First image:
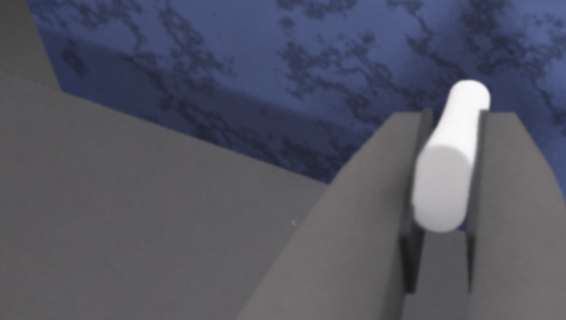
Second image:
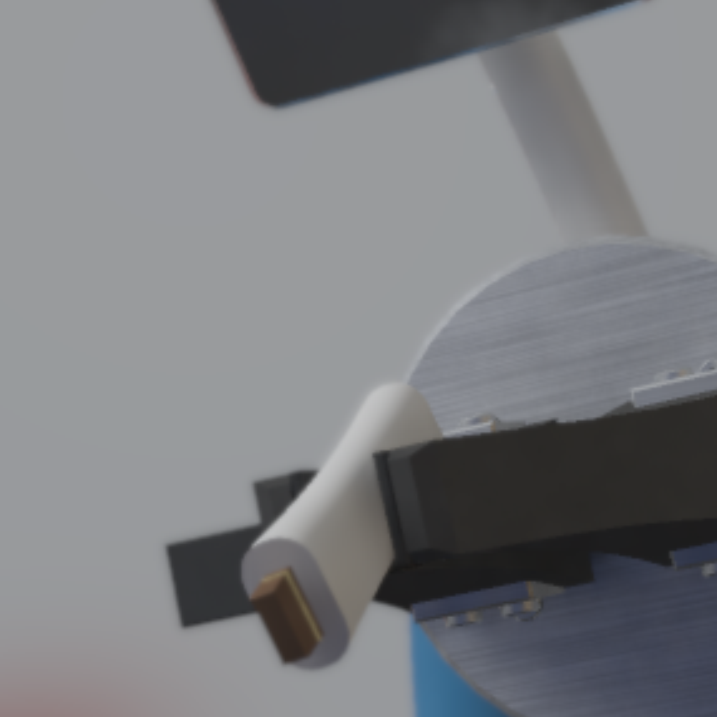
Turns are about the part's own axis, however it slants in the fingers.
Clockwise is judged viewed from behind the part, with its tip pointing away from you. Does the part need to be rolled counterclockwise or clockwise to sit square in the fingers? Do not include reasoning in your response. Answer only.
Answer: counterclockwise
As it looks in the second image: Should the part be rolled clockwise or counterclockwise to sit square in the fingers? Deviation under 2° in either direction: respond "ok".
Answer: clockwise
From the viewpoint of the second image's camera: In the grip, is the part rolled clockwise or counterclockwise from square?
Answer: counterclockwise
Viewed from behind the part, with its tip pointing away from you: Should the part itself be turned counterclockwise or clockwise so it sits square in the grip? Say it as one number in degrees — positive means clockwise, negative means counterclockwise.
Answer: -8
